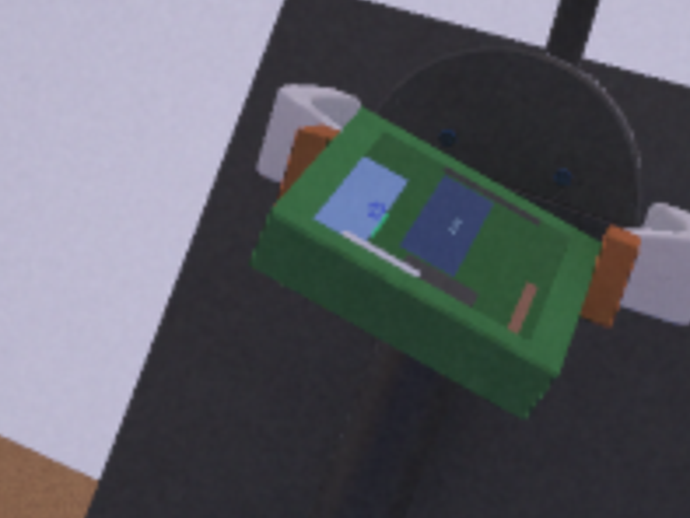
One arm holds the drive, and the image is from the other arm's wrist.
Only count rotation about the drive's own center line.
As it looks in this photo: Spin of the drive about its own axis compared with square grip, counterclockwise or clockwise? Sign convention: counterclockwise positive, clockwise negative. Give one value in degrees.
-12
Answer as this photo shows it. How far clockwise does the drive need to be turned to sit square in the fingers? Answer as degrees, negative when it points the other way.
-12
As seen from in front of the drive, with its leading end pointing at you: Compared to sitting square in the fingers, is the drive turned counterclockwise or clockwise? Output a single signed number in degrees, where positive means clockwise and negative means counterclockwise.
12
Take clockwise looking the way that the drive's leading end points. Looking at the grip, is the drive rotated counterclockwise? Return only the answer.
Yes
